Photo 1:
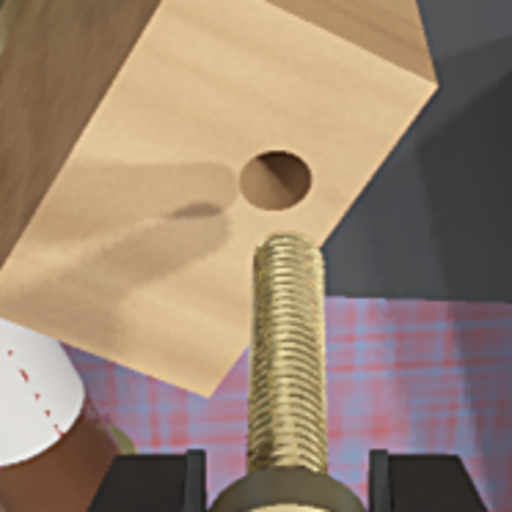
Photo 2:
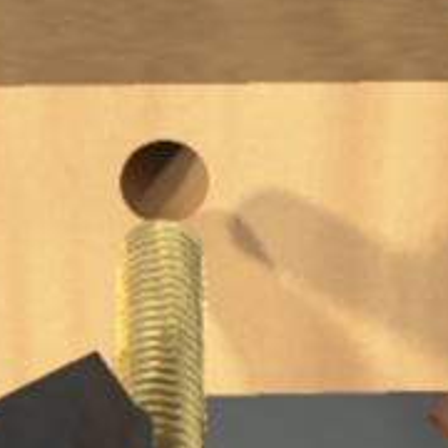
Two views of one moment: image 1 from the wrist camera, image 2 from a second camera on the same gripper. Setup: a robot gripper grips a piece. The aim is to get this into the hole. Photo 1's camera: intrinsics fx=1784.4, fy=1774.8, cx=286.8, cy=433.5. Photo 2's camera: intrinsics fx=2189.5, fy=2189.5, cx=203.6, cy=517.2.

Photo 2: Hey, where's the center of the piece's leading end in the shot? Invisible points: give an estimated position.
[161, 254]
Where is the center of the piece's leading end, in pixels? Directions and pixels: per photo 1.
[287, 259]
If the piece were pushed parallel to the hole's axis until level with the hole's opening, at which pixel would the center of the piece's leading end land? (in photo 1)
[276, 173]
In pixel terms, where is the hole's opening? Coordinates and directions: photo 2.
[164, 182]
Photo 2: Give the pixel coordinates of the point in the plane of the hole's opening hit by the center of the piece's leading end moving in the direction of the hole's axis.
[153, 187]
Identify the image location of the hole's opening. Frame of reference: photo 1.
[275, 181]
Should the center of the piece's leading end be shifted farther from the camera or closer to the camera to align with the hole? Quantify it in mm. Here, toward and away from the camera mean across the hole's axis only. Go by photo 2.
0.4 mm closer
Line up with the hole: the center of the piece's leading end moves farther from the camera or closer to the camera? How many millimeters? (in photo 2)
0.4 mm closer
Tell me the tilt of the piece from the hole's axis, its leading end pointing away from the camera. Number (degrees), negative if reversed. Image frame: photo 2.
-6.9
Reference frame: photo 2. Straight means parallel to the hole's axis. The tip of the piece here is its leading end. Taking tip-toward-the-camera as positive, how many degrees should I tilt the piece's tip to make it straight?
-6.9 degrees
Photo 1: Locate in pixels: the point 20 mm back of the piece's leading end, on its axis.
[287, 358]
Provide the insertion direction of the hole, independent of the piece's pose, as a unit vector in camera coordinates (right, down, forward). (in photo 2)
[-0.06, -0.49, 0.87]
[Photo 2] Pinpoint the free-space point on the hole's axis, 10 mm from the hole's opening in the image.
[169, 220]
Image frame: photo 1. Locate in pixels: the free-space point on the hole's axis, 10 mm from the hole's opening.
[282, 231]
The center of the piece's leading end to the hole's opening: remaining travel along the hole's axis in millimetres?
16.9 mm
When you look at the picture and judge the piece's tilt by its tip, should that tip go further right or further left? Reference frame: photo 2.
The tip should go further left.
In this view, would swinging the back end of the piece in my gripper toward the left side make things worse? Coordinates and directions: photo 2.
Yes
